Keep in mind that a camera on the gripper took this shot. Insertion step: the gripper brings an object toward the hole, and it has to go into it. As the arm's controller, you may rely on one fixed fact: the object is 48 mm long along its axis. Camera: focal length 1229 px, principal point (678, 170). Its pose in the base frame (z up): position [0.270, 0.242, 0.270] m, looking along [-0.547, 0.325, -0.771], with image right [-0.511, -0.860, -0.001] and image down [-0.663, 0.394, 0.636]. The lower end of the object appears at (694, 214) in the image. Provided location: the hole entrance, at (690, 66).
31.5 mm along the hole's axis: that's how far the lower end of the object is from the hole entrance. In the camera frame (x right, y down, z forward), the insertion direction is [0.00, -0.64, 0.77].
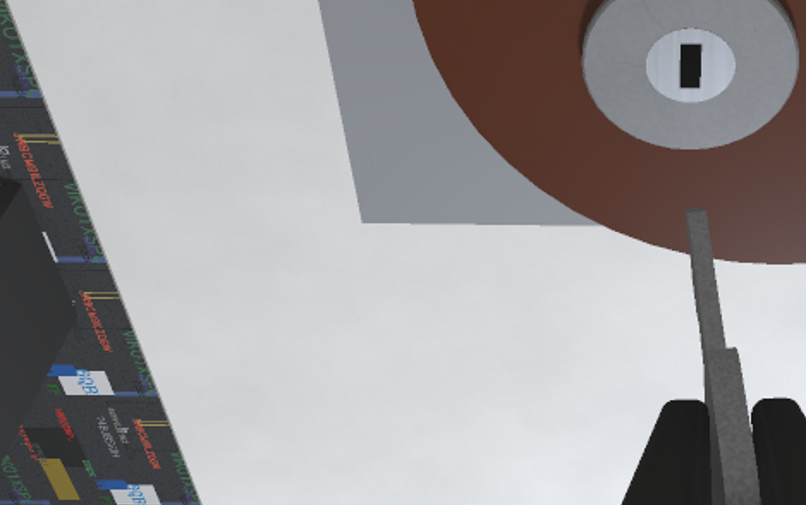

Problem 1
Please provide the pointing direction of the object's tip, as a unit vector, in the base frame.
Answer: [0.11, 0.04, -0.99]
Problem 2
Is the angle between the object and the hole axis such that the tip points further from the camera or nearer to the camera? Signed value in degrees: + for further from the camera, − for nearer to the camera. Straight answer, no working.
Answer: -5
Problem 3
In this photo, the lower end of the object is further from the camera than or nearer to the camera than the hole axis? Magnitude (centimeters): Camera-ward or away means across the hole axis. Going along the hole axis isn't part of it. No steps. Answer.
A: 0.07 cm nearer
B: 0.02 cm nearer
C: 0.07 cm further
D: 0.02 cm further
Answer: C
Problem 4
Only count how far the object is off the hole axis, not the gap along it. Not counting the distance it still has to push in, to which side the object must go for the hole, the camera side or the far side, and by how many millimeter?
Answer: To the camera side, 0.7 mm.
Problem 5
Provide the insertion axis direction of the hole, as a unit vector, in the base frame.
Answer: [0.00, 0.00, -1.00]
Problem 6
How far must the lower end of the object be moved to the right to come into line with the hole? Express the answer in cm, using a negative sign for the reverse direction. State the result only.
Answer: -0.03
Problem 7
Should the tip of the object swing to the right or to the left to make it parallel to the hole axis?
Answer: right
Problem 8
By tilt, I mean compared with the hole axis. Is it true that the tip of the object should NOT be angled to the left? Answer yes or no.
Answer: yes
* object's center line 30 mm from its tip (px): (722, 414)
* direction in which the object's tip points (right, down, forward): [-0.09, -0.69, 0.72]
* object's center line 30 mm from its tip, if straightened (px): (697, 401)
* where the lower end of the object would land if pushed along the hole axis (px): (692, 70)
